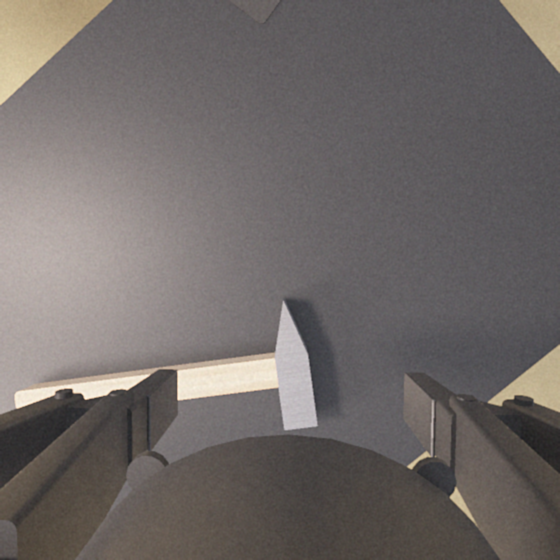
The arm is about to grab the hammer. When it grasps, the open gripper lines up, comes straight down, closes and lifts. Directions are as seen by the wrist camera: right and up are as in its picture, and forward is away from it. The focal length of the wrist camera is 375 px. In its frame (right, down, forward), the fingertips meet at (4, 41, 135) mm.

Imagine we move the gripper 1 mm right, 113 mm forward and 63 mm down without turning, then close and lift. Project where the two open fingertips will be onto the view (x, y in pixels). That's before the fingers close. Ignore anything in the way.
(226, 435) and (349, 438)

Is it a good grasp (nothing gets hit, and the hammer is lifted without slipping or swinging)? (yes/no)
no

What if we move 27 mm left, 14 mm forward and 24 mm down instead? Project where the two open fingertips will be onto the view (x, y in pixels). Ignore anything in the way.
(119, 440) and (322, 444)

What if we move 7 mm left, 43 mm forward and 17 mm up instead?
(188, 328) and (359, 330)
